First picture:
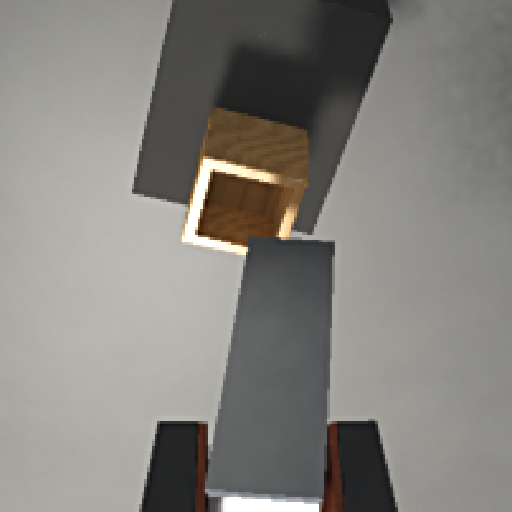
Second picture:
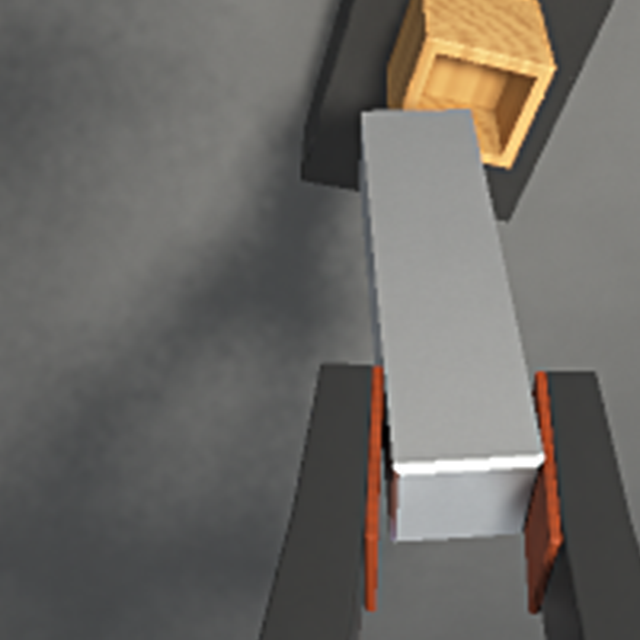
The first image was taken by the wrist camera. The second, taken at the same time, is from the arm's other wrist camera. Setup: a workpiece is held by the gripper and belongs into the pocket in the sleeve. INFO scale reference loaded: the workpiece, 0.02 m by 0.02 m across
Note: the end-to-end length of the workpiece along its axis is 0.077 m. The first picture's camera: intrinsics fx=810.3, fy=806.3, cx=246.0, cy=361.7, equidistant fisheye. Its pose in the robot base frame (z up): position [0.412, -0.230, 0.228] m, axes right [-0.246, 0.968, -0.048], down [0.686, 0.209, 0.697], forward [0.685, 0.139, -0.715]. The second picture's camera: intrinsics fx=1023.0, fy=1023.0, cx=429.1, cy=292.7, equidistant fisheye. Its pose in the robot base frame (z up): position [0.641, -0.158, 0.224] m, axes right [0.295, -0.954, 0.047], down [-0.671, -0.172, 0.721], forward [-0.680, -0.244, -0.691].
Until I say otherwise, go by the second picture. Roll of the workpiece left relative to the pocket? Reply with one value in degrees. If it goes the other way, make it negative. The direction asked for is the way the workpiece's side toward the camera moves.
14
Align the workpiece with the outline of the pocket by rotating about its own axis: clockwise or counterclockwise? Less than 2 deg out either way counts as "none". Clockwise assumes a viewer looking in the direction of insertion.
clockwise
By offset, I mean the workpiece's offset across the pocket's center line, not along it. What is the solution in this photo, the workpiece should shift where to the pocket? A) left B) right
B
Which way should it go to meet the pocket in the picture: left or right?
Right
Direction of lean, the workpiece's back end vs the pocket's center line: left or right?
right
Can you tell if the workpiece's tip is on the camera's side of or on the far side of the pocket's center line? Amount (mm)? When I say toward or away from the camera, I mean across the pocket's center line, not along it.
camera's side, 5.3 mm
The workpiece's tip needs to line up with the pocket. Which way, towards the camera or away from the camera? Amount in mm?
away, 5.3 mm
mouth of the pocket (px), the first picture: (242, 212)
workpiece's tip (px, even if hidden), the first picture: (290, 270)
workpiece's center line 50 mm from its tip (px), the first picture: (274, 421)
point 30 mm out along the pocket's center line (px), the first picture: (236, 284)
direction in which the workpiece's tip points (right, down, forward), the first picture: [0.10, -0.68, 0.72]
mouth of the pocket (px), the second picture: (470, 106)
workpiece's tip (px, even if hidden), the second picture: (413, 150)
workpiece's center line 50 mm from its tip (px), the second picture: (443, 356)
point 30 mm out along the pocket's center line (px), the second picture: (483, 202)
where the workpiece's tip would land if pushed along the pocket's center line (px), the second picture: (410, 91)
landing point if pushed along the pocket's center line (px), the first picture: (290, 225)
